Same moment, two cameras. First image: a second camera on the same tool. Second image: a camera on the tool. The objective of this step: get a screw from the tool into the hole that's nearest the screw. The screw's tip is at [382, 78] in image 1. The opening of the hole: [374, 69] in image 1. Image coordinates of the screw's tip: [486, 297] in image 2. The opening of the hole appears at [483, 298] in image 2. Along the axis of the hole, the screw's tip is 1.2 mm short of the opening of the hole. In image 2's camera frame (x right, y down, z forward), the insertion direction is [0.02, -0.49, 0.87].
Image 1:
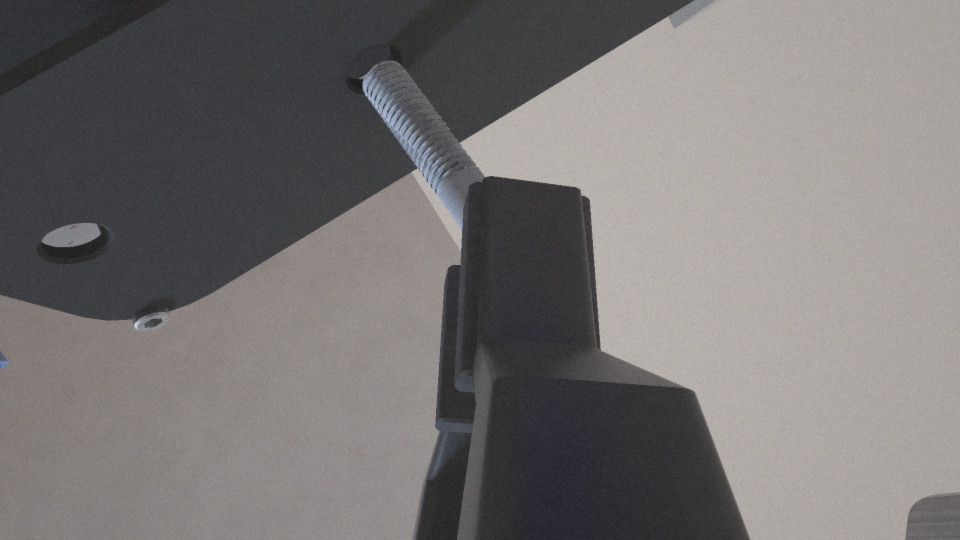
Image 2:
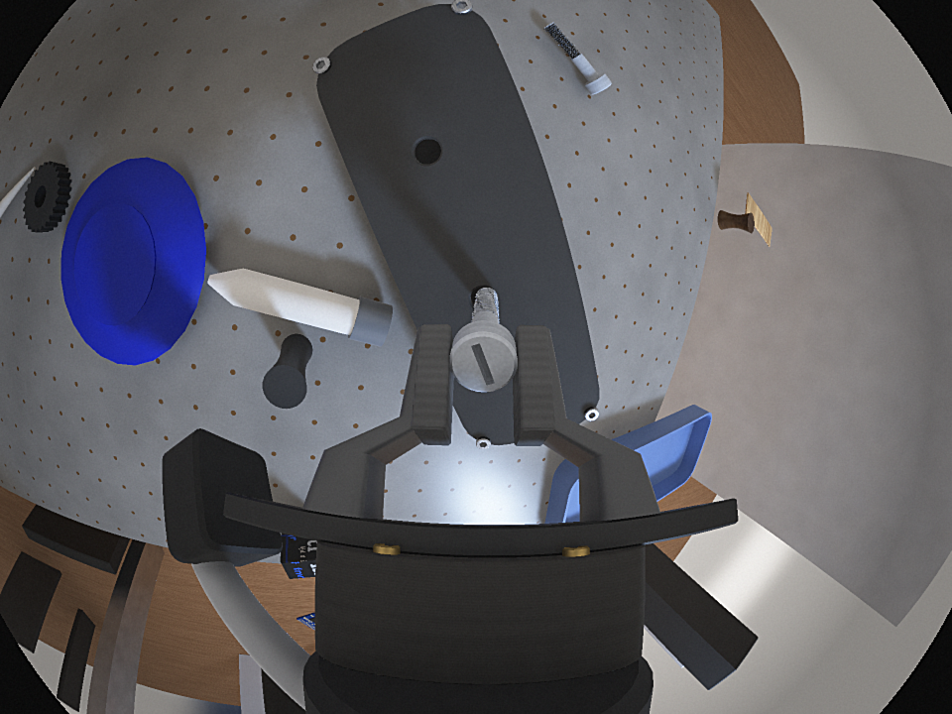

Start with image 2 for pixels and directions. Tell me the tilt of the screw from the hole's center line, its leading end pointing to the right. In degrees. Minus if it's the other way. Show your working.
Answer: Leading end at [486, 297]
30 mm back along its center line: [484, 331]
If it were straight, that would be at [487, 333]
The difference has a component of 2.7 px to the left
At about 3.72 px/mm, that's 2.7 / 3.72 = 0.7 mm
Its rear end leans asin(0.7 / 30) = 1° that way, so its leading end points to the right
Answer: 1
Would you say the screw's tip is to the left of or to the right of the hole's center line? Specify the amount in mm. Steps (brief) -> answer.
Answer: Leading end at [486, 297], hole at [483, 298]
Gap along the axis ≈ 1.2 mm
Pushed straight in, it lands at [486, 296]
Its miss has a component of 3.4 px to the right
Scale that way ≈ 2.82 px/mm
Offset = 3.4 / 2.82 = 1.2 mm
Answer: Right, 1.2 mm
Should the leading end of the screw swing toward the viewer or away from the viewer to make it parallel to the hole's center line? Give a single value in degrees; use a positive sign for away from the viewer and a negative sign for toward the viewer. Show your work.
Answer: If it were straight, the screw would be seen about 19° from end-on
It's seen about 17° from end-on
Its rear end leans 19 - 17 = 2° toward the viewer, so its leading end points away from the viewer
Answer: -2
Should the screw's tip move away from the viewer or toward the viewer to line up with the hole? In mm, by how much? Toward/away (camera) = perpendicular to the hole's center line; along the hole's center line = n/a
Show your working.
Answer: Image 2: leading end at [486, 297], hole at [483, 298]
Image 1: leading end at [382, 78], hole at [374, 69]
Let g be the gap along the axis, d the offset away from image 2's camera, and s the offset to the right in image 2
s ≈ 1.2 mm
In image 2 it looks -0.5 mm out along the axis: 0.32 g + 0.95 d - 0.01 s = -0.5
In image 1 it looks 1.9 mm out along the axis: 0.77 g - 0.26 d + 0.59 s = 1.9
Solving: g = 1.2 mm, d = -0.9 mm
Answer: Away, 0.9 mm
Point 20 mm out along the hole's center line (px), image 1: [433, 157]
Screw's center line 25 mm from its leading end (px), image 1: [461, 186]
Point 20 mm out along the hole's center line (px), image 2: [483, 320]
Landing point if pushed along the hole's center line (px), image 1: [379, 73]
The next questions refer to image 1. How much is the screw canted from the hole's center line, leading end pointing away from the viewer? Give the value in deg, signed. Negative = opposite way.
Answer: 1
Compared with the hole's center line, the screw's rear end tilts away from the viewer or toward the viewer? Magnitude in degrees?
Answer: Toward, 1°
